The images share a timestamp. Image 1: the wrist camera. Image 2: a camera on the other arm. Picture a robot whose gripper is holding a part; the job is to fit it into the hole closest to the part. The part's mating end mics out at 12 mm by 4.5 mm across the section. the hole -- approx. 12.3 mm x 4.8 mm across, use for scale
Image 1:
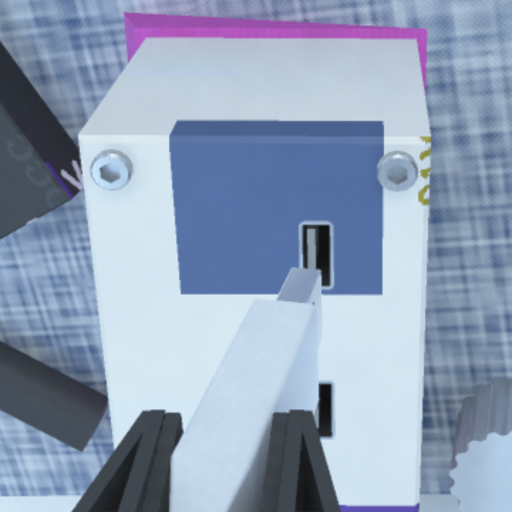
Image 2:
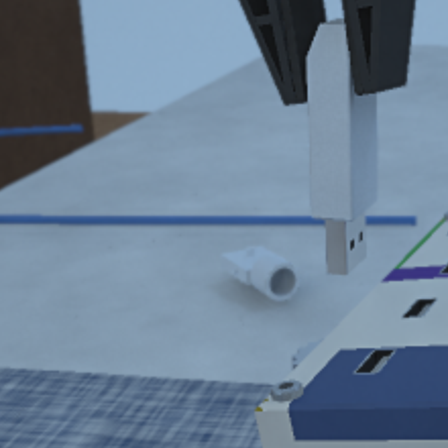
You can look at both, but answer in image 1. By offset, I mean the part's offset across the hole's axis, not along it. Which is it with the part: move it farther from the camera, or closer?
Move it farther from the camera, 5.5 mm.
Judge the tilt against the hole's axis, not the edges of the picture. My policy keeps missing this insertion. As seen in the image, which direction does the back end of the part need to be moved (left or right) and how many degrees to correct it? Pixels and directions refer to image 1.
Right, 10 degrees
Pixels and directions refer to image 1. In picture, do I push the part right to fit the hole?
Yes
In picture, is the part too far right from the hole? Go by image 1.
No
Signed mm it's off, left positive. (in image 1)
0.7 mm
